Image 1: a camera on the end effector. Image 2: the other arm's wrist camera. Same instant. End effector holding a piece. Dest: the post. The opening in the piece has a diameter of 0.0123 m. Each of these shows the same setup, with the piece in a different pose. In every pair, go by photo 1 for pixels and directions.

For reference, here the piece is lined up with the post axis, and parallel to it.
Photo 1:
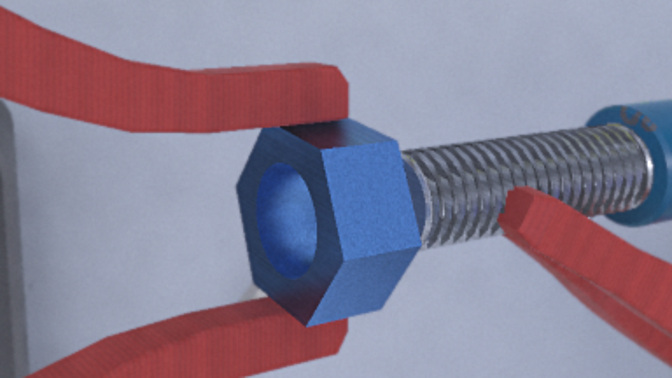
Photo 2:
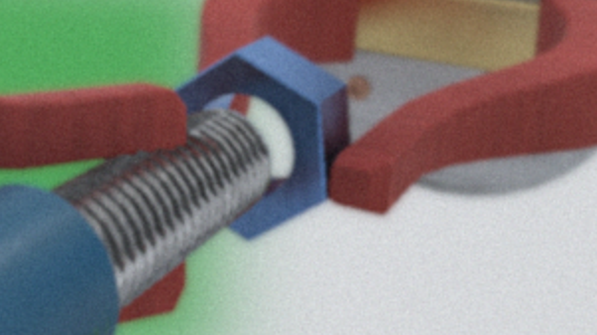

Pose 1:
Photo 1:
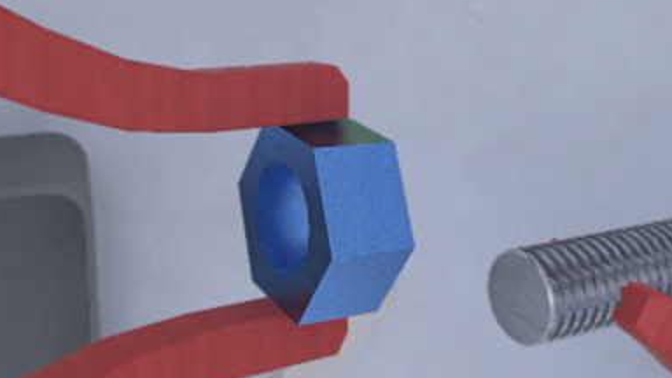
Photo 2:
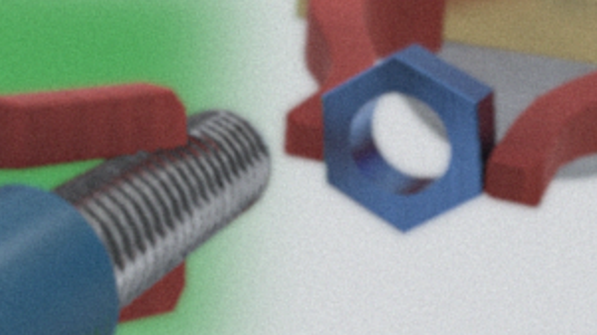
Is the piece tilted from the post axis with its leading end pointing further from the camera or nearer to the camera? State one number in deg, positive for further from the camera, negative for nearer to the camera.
-2.4
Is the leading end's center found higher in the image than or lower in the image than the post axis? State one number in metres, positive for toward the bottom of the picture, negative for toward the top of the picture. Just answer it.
-0.0131
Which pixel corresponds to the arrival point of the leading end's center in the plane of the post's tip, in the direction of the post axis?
[510, 187]

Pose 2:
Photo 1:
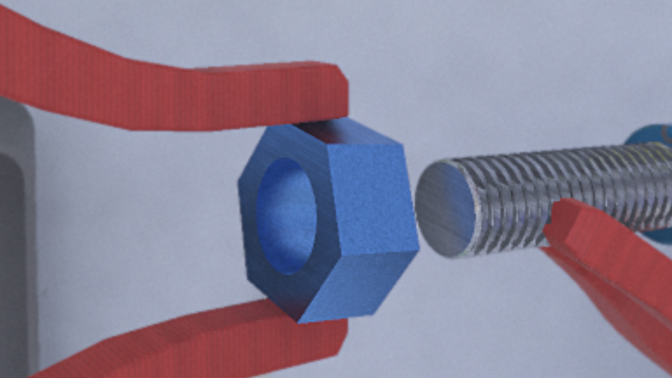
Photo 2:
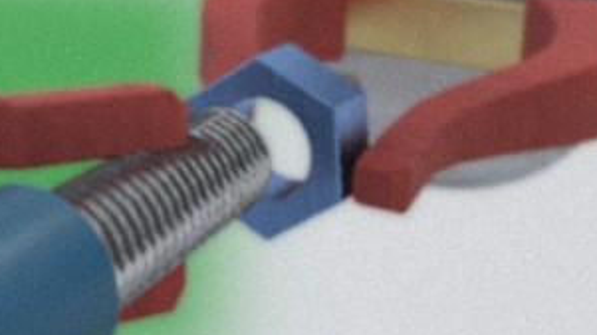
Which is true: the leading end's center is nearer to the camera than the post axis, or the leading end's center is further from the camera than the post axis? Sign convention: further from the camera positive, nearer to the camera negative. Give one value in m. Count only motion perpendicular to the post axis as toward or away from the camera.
0.0016
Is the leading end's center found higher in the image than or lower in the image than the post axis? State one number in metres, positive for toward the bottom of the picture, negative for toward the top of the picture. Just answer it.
-0.0007
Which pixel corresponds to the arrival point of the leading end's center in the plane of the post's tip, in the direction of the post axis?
[434, 204]

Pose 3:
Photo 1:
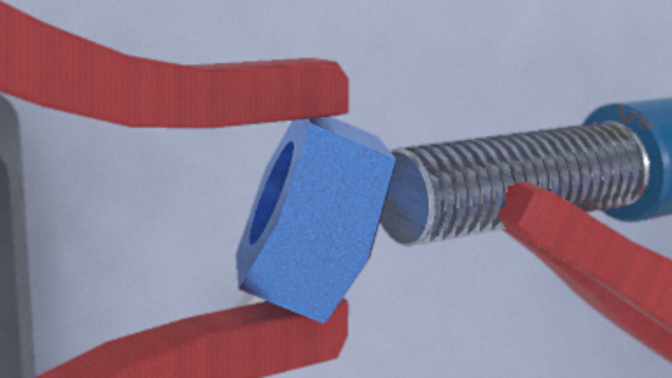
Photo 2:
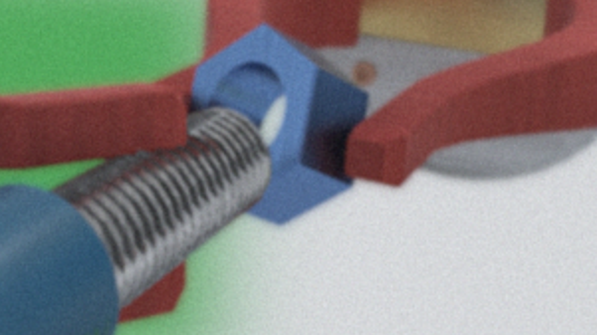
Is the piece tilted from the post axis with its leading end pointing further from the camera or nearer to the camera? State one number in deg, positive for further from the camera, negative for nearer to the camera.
-18.5
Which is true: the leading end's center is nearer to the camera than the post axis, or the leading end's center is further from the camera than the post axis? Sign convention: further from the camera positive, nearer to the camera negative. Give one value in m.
-0.0024
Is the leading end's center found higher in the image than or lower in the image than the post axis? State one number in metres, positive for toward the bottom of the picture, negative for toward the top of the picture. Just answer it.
0.0024
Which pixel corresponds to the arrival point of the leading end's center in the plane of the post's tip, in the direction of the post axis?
[415, 216]

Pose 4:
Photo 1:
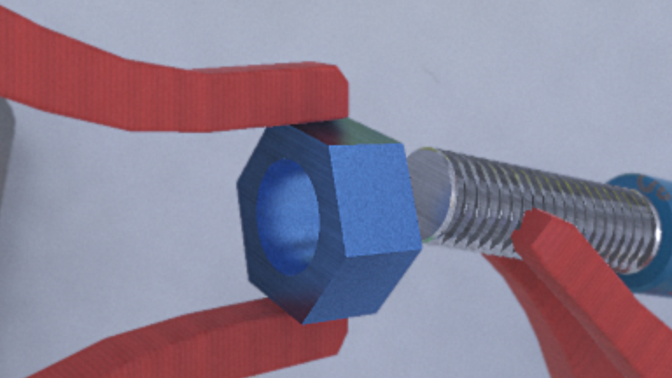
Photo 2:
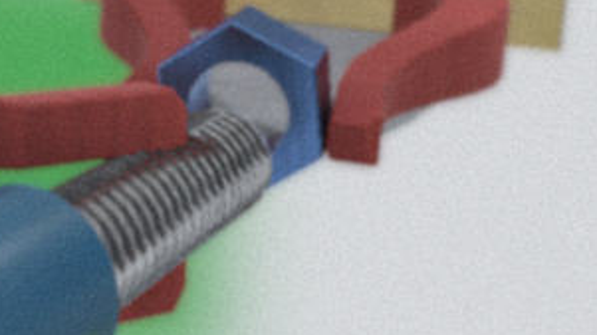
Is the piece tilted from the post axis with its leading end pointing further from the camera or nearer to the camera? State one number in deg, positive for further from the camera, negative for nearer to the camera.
0.3
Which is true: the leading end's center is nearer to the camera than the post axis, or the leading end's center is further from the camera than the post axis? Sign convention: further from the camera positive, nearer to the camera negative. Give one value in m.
-0.0021
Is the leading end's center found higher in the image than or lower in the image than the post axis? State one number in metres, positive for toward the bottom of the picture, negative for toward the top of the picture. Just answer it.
0.0030
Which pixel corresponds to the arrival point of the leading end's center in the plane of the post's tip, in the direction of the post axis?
[428, 221]

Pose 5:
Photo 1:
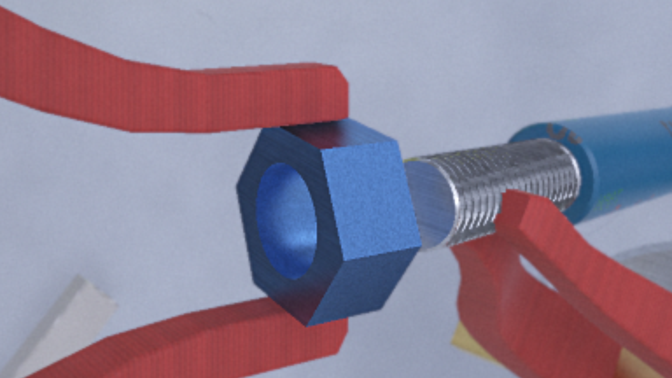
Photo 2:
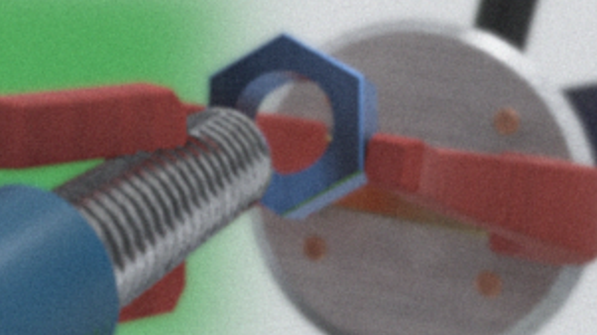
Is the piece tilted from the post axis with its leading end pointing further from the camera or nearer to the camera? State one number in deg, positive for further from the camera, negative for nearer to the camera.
-20.0
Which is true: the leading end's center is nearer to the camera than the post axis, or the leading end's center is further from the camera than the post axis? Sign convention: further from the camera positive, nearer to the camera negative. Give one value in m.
-0.0015
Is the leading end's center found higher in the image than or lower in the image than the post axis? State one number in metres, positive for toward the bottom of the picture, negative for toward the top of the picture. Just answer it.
-0.0010
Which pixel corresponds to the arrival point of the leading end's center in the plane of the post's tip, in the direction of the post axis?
[425, 194]
